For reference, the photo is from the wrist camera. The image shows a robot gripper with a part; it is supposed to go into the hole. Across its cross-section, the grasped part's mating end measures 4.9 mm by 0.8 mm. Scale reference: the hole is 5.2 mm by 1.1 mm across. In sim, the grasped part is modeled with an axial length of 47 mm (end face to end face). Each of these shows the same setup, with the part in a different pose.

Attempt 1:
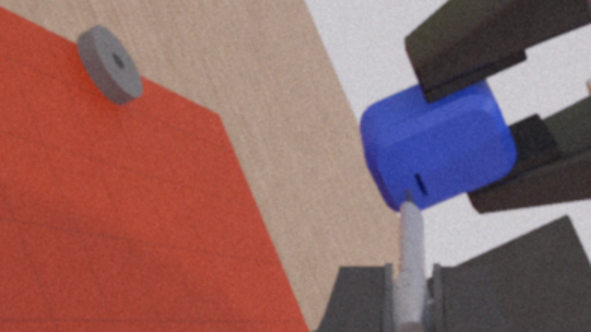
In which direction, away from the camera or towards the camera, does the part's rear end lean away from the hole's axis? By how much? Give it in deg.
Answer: 5° towards

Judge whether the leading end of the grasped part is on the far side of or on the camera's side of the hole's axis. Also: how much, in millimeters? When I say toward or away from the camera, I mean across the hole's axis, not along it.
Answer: 0.7 mm to the far side

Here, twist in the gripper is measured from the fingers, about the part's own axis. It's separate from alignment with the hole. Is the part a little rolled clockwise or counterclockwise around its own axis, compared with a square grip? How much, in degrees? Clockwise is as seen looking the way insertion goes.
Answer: 20° counterclockwise

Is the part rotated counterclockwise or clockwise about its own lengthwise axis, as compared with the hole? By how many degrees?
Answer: 2° clockwise

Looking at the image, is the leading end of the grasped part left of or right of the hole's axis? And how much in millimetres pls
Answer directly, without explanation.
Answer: 2.3 mm left
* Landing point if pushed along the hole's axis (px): (409,191)
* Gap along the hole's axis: 3.4 mm

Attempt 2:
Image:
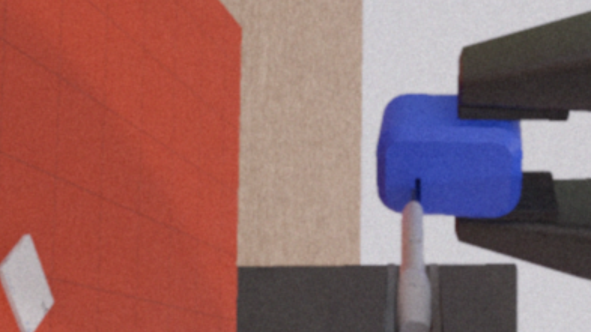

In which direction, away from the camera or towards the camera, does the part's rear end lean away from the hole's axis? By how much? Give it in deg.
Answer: 6° towards

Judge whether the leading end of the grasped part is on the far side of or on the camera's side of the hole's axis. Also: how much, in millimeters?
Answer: 1.9 mm to the far side

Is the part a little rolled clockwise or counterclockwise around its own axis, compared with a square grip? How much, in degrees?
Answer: 6° clockwise

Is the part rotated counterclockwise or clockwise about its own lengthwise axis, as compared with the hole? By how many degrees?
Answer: 6° clockwise

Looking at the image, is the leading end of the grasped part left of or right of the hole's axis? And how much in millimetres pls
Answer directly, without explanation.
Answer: 0.9 mm left
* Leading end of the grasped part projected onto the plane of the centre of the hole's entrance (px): (412,198)
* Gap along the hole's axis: 0.6 mm

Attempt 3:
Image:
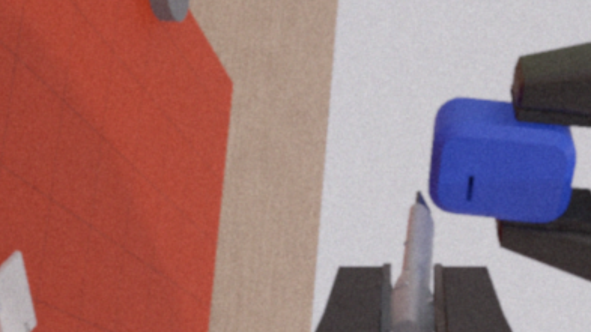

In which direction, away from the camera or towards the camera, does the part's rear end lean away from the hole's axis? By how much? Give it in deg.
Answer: 0°

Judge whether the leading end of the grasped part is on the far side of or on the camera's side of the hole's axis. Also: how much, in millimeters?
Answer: 2.0 mm to the far side

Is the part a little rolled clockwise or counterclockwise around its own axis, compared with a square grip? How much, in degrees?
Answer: 26° counterclockwise

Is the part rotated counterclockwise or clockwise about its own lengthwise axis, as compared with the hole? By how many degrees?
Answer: 31° counterclockwise

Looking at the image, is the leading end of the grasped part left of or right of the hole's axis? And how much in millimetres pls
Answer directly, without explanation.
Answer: 8.5 mm left
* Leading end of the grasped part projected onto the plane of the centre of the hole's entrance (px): (424,196)
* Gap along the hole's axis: 2.3 mm

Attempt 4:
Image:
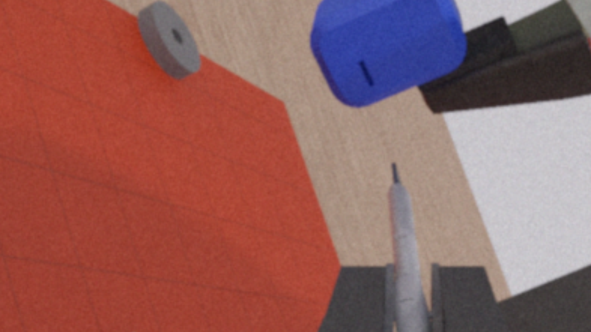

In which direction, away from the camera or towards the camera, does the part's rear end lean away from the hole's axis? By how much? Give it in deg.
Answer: 9° away

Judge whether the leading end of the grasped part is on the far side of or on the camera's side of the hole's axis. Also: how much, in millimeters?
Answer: 14.0 mm to the far side

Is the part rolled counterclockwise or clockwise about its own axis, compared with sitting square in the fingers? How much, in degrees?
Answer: 13° counterclockwise

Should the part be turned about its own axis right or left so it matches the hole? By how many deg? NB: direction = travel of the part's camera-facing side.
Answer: 10° left

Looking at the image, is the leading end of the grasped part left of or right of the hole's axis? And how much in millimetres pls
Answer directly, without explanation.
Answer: 6.2 mm right
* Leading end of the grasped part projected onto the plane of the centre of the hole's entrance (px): (396,145)
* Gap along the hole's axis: 12.0 mm

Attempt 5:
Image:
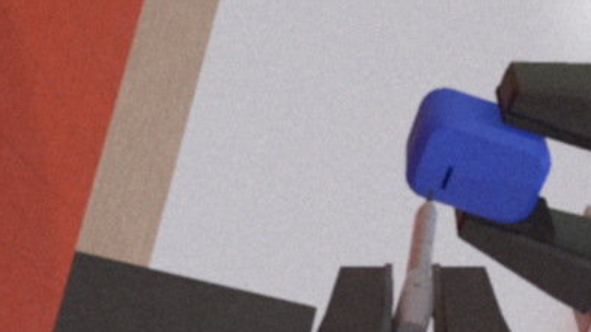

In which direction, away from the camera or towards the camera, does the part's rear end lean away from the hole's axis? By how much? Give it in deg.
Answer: 1° towards

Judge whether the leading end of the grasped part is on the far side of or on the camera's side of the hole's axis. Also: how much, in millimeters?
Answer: 0.6 mm to the camera's side

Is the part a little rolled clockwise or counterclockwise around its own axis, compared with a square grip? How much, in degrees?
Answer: 15° clockwise

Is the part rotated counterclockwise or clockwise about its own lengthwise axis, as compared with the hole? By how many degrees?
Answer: 3° counterclockwise

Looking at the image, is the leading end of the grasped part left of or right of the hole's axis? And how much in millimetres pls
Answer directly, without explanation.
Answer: 3.8 mm left
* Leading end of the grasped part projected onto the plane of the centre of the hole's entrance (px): (427,176)
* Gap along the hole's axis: 9.9 mm

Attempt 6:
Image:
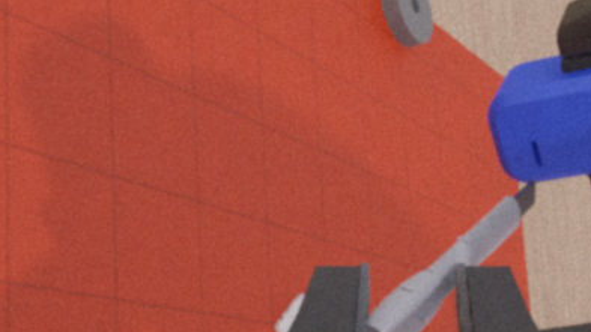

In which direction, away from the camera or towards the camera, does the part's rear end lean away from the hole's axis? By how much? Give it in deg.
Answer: 10° away

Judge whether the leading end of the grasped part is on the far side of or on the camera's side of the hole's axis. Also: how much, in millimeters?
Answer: 3.3 mm to the far side

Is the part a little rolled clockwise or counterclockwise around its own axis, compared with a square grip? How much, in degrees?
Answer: 4° counterclockwise

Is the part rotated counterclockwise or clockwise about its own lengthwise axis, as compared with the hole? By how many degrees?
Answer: 17° clockwise

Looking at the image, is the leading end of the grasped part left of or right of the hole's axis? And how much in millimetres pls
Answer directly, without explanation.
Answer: 2.0 mm right
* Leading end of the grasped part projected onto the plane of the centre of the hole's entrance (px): (540,173)
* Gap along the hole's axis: 7.1 mm
